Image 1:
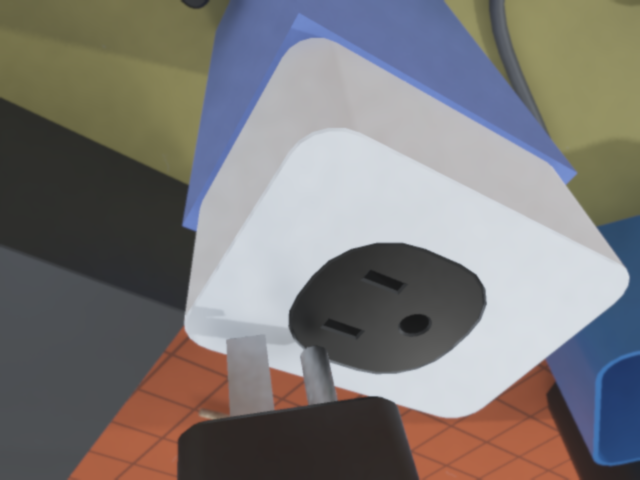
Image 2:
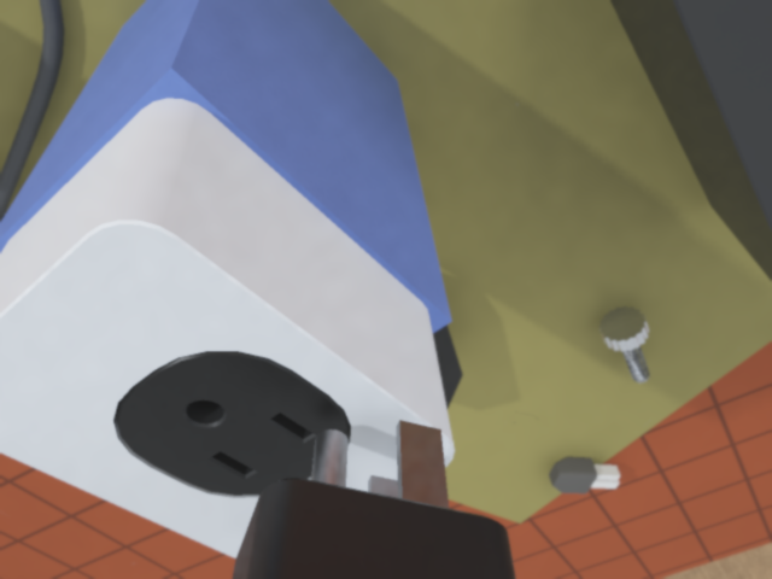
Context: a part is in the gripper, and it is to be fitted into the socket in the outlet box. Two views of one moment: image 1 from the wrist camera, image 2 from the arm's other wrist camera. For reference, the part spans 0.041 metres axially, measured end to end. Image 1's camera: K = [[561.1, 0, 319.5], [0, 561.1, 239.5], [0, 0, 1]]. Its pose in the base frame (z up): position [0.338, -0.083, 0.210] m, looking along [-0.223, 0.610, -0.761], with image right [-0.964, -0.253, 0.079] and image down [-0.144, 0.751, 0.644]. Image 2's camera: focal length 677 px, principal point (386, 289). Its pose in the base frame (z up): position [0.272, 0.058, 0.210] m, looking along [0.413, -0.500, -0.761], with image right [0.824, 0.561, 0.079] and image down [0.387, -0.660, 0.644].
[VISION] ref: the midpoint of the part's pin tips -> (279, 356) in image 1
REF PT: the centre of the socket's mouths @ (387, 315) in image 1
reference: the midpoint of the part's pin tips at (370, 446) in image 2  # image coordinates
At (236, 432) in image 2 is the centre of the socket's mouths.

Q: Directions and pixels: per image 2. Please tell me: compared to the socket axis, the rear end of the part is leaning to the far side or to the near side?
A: near side
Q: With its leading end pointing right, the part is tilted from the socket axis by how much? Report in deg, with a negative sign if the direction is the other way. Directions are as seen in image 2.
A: 4
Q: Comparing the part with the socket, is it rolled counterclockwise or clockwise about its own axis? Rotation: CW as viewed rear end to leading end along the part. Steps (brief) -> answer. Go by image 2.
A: Across its leading end, its midline runs from (316, 434) to (422, 458)
Matched to the socket, that would run from (332, 417) to (405, 474)
So it's rolled about 31° counterclockwise
=> counterclockwise
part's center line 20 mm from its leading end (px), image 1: (294, 470)
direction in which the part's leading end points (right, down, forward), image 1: [-0.17, -0.67, 0.72]
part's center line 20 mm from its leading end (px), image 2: (369, 574)
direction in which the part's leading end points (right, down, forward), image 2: [-0.01, -0.59, 0.81]
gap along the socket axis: 3.1 mm
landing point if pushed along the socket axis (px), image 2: (369, 429)
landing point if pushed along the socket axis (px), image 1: (278, 342)
